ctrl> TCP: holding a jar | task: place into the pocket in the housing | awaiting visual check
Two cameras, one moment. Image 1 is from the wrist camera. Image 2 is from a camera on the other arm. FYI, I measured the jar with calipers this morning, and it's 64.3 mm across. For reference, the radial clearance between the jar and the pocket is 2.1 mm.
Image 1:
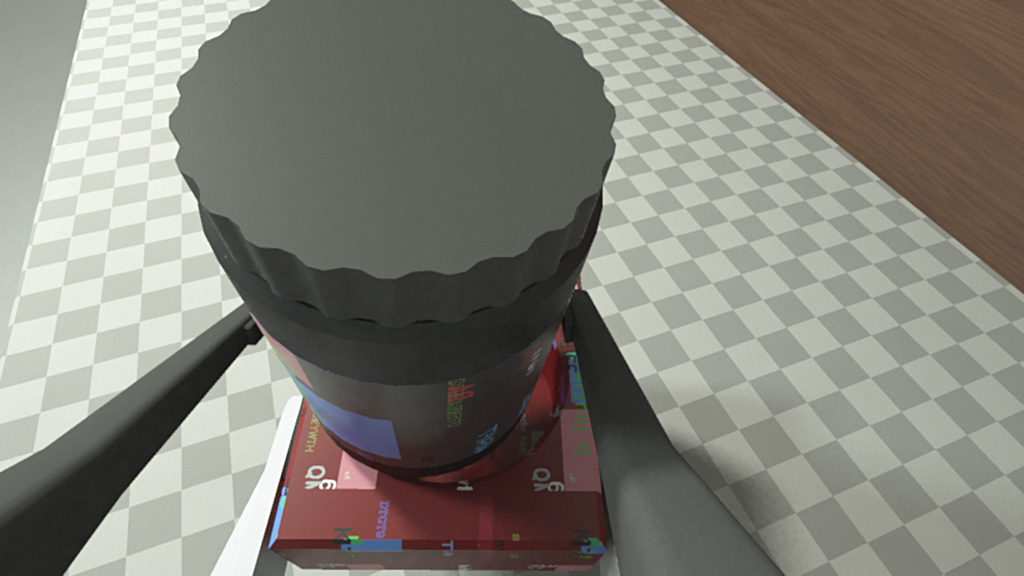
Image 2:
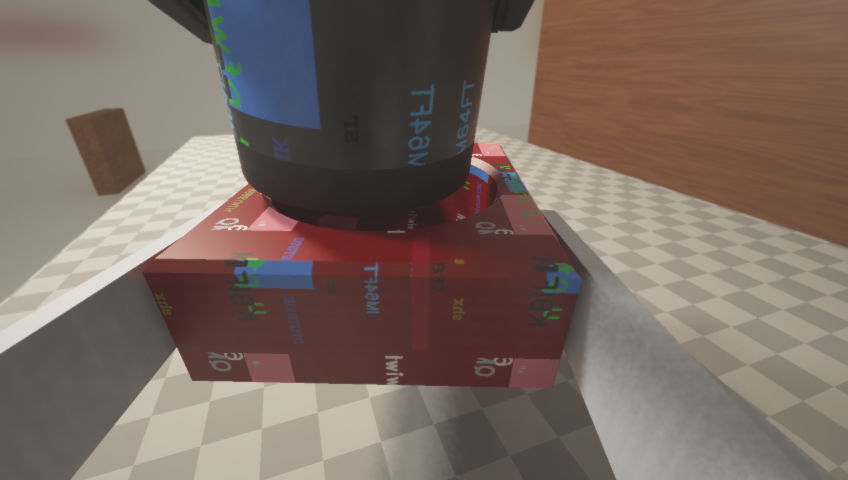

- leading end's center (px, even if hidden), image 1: [424, 365]
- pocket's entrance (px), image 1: [450, 365]
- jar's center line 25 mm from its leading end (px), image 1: [422, 326]
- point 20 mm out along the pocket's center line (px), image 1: [446, 330]
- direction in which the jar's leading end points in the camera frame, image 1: [-0.11, 0.52, 0.85]
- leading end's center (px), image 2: [361, 165]
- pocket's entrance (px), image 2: [386, 176]
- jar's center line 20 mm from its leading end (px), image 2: [359, 95]
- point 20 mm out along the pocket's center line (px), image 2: [383, 108]
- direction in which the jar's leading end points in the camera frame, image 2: [-0.07, 0.82, 0.57]
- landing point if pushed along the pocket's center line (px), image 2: [362, 178]
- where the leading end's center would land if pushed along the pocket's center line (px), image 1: [426, 372]
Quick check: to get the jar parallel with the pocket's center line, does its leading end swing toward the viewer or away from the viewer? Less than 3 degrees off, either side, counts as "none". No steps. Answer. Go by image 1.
toward
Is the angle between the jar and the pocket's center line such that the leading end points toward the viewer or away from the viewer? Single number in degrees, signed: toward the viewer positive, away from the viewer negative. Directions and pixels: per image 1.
-5
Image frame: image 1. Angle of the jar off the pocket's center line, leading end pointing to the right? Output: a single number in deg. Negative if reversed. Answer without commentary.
-3
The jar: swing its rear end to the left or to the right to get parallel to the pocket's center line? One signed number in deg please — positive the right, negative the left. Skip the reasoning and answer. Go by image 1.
-3
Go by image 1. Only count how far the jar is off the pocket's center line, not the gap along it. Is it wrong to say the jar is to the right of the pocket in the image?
Yes
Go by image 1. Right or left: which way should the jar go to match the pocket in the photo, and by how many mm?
Right, 8 mm
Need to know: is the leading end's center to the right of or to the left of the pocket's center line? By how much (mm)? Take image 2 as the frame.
7 mm left
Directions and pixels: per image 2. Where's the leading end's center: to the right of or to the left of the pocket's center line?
left
